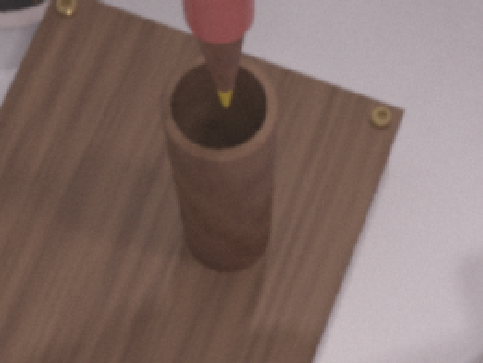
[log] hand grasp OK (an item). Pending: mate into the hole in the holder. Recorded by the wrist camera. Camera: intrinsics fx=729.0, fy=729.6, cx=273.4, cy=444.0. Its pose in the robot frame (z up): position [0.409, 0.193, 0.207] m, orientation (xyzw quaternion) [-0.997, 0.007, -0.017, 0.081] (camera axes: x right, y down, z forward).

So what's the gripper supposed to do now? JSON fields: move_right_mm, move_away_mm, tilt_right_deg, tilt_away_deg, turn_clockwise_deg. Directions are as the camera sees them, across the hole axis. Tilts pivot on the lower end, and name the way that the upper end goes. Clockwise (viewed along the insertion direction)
{"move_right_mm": -1.3, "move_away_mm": 4.1, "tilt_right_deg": 1, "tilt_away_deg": -1, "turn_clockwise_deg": 0}
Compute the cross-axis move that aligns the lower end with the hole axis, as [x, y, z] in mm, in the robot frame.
[-1.5, 4.0, 0.0]
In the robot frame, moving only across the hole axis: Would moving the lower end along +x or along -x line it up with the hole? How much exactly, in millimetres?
2 mm -x
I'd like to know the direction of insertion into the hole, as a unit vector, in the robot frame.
[0.00, 0.00, -1.00]
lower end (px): (226, 104)
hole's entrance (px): (219, 104)
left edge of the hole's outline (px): (170, 106)
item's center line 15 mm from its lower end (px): (221, 46)
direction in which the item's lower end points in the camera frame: [-0.02, 0.17, 0.98]
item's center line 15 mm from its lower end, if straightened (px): (223, 47)
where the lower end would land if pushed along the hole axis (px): (227, 124)
